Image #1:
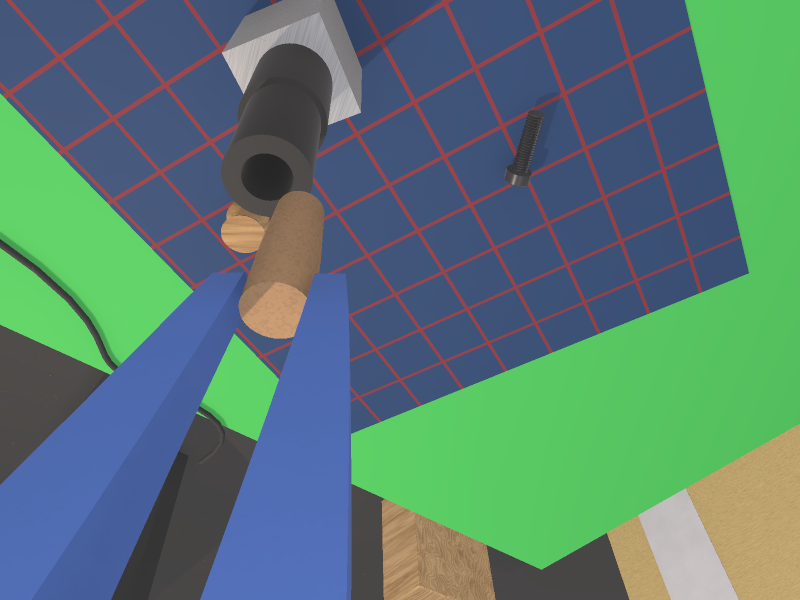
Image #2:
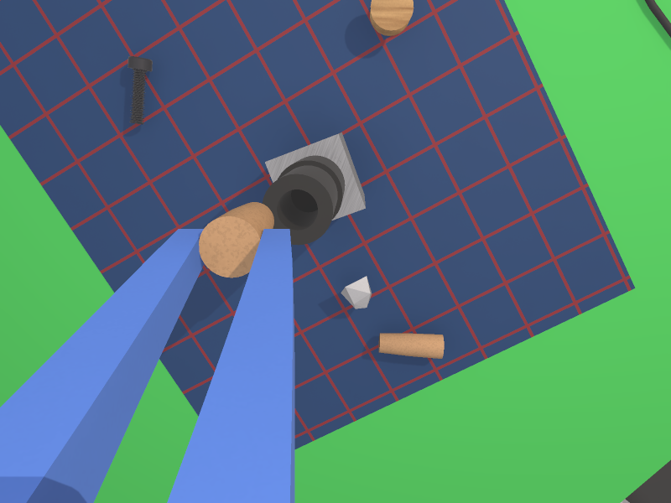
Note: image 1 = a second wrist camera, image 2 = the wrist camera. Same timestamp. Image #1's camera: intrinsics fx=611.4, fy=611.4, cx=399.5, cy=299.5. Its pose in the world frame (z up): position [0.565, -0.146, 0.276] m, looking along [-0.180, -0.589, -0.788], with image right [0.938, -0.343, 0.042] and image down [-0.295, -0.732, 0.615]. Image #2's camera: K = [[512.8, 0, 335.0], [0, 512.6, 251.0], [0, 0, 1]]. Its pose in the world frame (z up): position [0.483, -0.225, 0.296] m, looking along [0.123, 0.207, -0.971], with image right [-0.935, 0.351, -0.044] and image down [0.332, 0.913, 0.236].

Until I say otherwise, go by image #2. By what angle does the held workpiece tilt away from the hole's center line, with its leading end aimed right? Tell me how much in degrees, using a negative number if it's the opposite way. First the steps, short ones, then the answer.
Leading end at (255, 221)
30 mm back along its center line: (236, 240)
If it were straight, that would be at (231, 243)
The difference has a component of 5.4 px right
At about 4.06 px/mm, that's 5.4 / 4.06 = 1.3 mm
Its back end leans asin(1.3 / 30) = 2° that way, so its leading end points left
Answer: -2

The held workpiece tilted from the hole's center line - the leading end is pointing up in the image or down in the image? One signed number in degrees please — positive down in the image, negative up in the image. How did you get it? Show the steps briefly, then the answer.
Leading end at (255, 221)
30 mm back along its center line: (236, 240)
If it were straight, that would be at (231, 243)
The difference has a component of 2.1 px up in the image
At about 4.0 px/mm, that's 2.1 / 4.0 = 0.5 mm
Its back end leans asin(0.5 / 30) = 1° that way, so its leading end points down in the image
Answer: 1

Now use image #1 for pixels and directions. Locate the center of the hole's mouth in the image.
(267, 177)

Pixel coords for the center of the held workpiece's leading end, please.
(300, 211)

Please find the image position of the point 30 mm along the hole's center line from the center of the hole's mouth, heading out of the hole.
(250, 237)

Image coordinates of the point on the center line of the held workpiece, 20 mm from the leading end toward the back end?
(288, 259)

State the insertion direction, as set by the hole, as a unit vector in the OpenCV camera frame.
[-0.04, -0.61, 0.79]

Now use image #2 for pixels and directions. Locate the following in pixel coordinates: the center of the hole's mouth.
(297, 210)

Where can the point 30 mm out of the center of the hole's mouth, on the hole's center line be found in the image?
(284, 227)

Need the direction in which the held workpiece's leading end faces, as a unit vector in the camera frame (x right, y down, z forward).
[0.00, -0.22, 0.98]

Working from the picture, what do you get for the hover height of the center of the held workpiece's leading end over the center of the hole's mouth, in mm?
19.1

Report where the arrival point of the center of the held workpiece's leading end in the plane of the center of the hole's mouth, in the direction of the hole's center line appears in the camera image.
(266, 210)

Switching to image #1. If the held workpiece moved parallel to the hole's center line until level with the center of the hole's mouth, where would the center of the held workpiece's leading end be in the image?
(306, 176)
